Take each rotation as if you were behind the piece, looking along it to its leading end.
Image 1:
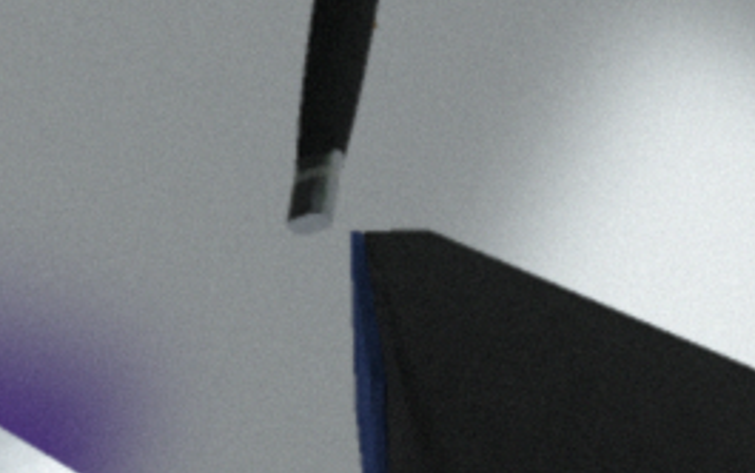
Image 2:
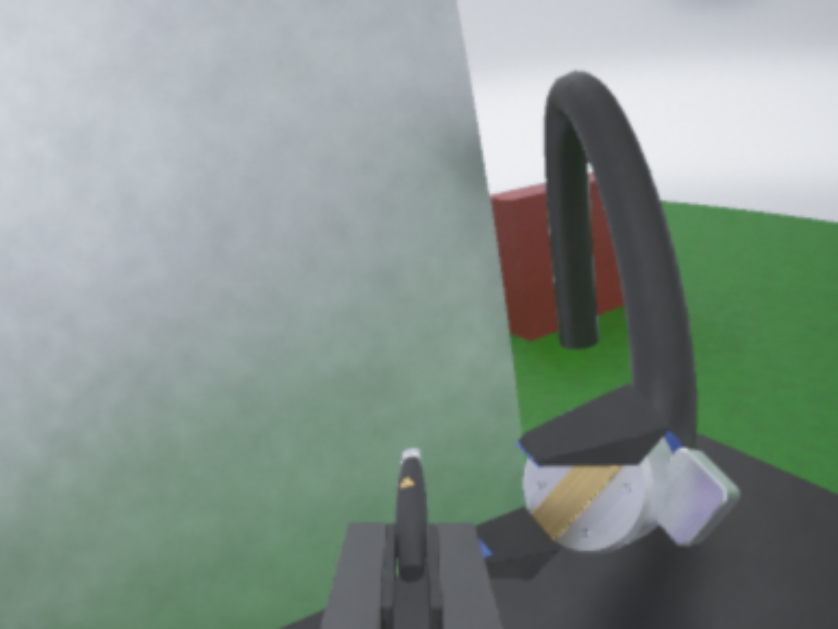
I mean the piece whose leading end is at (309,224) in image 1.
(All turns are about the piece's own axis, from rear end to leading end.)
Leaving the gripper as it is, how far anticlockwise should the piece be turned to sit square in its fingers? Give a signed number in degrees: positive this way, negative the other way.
-18.4
